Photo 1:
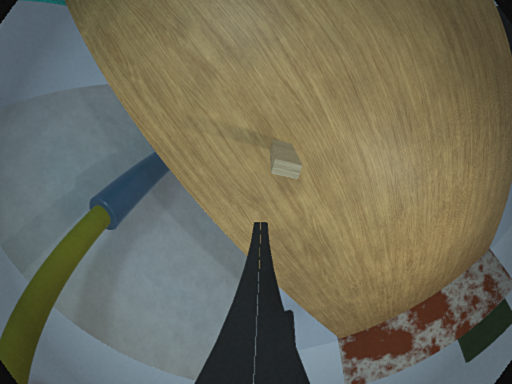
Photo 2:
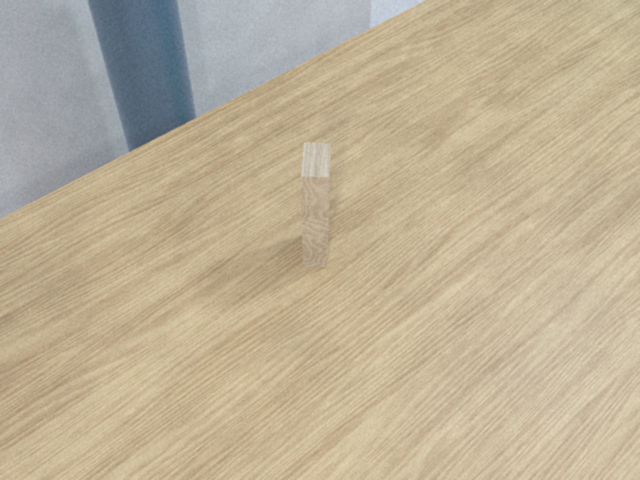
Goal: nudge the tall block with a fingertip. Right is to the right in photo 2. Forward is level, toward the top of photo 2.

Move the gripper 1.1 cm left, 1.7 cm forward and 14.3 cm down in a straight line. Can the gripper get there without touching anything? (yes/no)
yes
